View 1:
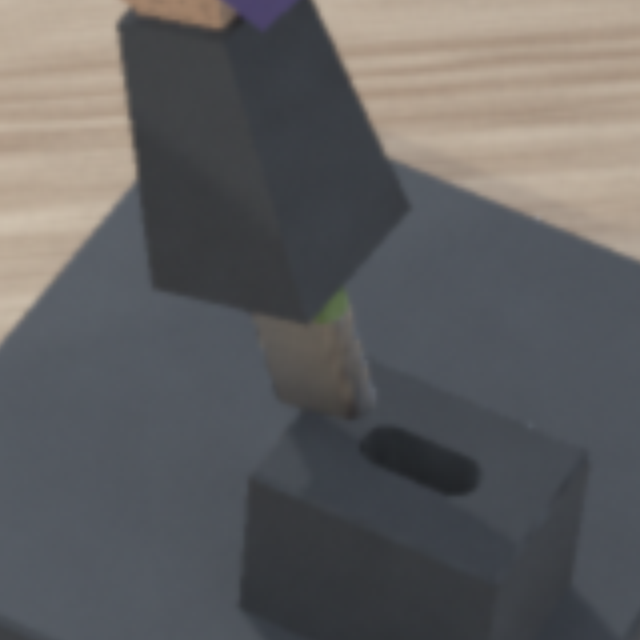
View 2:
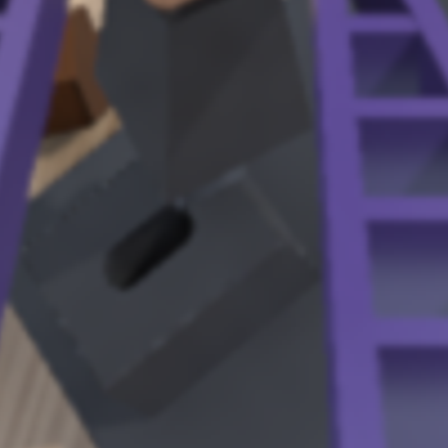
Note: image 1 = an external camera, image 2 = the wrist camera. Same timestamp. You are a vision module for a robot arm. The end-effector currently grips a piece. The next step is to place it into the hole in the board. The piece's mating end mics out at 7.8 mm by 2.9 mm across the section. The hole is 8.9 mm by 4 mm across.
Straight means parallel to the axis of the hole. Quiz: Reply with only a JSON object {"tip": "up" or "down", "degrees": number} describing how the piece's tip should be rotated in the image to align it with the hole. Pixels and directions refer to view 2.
{"tip": "up", "degrees": 11.4}
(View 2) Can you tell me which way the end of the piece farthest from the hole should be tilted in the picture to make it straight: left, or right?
Left
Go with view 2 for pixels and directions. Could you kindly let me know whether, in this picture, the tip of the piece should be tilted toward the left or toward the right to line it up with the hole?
The tip should be tilted toward the right.
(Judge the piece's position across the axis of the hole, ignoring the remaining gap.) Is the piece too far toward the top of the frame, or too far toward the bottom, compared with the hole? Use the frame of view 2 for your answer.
Too far toward the top
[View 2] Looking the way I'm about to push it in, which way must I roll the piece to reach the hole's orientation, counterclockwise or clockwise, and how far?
Counterclockwise, 4.7°.
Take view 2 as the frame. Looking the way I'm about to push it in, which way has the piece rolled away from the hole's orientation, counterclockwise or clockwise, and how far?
Clockwise, 4.7°.
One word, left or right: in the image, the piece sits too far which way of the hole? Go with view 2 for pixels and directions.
right
